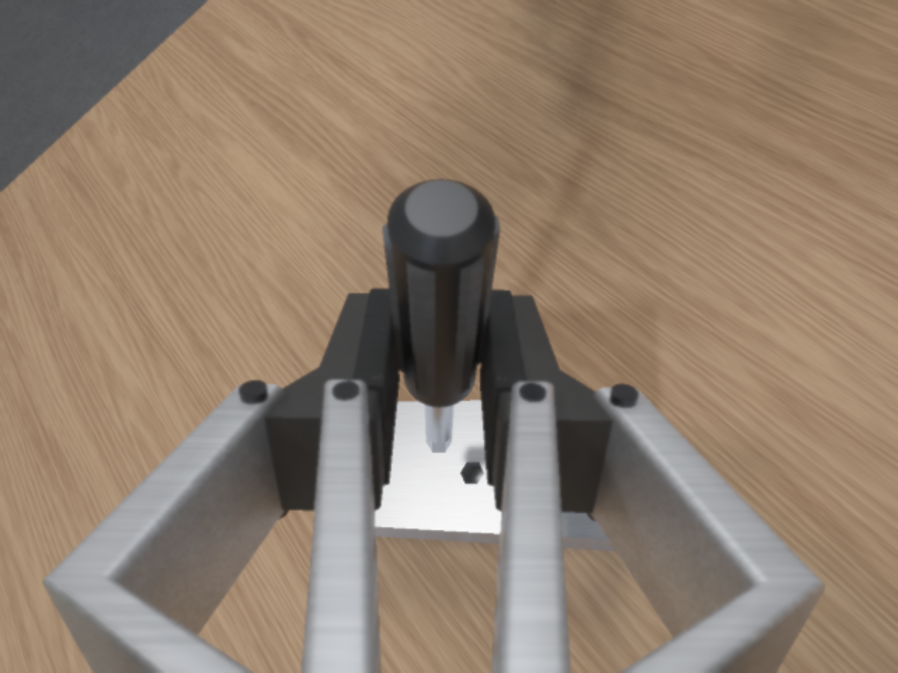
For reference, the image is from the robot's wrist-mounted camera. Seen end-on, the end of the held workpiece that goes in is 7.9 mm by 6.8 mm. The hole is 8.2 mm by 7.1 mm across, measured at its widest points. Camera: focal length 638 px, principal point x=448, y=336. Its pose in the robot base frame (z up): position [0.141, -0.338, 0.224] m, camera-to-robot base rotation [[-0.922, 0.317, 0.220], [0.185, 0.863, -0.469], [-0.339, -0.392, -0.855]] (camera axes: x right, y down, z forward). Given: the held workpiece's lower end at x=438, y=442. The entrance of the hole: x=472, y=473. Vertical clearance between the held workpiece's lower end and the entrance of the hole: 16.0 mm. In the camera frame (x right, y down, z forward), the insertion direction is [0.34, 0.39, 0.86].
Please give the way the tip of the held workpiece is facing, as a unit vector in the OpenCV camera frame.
[-0.02, 0.48, 0.88]

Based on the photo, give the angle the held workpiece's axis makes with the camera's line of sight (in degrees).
19.1°

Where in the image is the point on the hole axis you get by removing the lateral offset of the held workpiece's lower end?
x=455, y=461

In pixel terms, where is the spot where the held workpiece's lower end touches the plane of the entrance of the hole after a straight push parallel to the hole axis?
x=456, y=454

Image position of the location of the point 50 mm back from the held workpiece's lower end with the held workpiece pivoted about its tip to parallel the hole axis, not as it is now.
x=363, y=388

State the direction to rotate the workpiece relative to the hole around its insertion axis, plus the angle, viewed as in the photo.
clockwise, 6.0°

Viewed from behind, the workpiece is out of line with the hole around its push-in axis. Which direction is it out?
Counterclockwise

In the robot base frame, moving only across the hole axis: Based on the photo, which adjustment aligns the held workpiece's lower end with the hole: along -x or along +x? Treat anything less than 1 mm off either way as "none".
-x

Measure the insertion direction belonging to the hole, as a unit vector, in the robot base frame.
[0.00, 0.00, -1.00]

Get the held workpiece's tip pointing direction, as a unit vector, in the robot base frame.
[0.36, 0.00, -0.93]

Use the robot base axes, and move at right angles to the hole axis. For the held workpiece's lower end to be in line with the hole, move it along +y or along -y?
+y

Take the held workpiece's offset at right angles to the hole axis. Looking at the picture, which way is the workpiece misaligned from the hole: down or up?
Up

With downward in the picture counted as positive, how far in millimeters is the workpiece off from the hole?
-6 mm

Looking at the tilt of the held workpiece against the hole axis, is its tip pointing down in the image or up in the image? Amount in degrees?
Down, 3.9°

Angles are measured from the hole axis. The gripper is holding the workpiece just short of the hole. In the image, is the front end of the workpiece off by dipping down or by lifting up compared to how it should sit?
down

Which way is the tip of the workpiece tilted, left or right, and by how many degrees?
Left, 20.8 degrees
